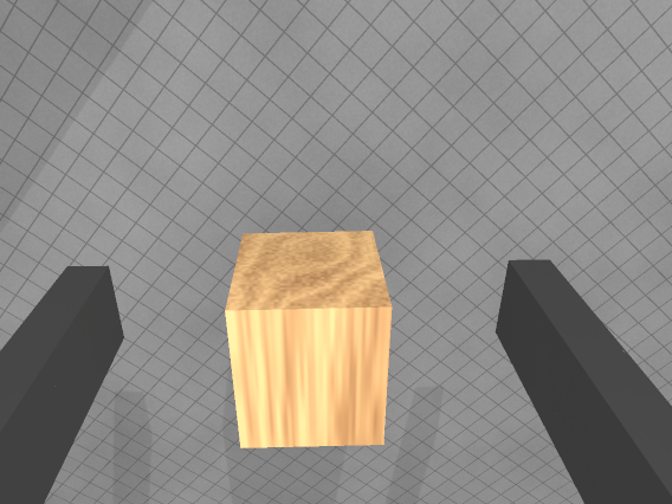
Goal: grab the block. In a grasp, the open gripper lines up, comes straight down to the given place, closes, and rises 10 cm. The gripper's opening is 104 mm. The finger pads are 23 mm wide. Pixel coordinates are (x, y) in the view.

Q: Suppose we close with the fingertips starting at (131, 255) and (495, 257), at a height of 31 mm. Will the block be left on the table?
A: No.
